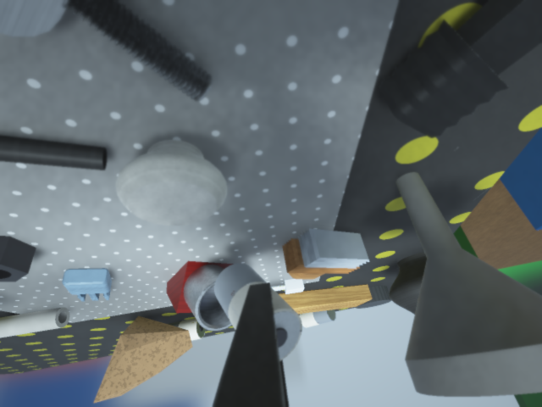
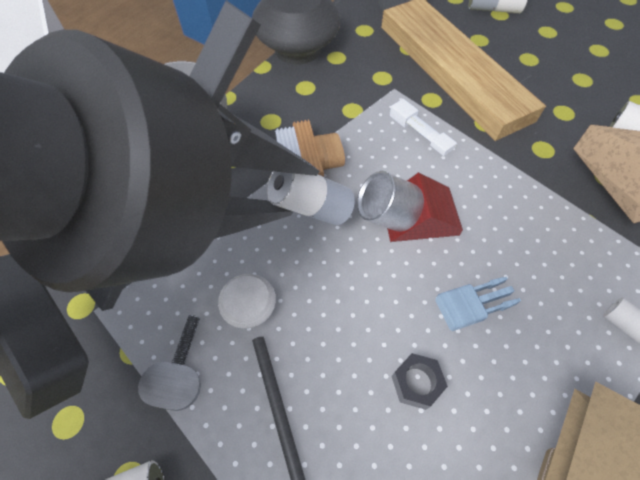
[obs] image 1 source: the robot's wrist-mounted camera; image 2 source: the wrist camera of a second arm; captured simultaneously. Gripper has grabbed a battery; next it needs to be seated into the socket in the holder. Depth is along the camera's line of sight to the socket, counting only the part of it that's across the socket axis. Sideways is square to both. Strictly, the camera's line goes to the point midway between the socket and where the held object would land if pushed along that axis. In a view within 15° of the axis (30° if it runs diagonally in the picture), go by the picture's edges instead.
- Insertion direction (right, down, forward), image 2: [0.79, 0.23, 0.57]
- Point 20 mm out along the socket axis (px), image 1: [235, 320]
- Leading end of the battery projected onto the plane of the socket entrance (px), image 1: [226, 275]
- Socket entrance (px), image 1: [222, 304]
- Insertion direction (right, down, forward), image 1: [-0.52, -0.13, 0.84]
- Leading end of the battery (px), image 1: [235, 284]
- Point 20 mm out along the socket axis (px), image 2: [351, 186]
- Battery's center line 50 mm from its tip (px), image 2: [279, 182]
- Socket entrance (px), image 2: [374, 195]
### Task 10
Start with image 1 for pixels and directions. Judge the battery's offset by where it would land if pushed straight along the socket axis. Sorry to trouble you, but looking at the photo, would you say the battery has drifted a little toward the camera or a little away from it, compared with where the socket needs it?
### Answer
toward
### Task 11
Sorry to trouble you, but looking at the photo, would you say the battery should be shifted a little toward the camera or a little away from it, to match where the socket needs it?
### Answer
away
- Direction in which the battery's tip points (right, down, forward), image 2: [0.74, 0.21, 0.64]
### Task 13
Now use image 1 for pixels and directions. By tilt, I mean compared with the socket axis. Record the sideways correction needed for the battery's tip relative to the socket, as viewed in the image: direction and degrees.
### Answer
Left, 5°
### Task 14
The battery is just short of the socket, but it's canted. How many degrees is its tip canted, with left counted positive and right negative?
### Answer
-5°
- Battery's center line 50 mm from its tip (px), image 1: [277, 337]
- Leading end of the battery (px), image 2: [340, 206]
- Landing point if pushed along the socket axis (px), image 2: [355, 211]
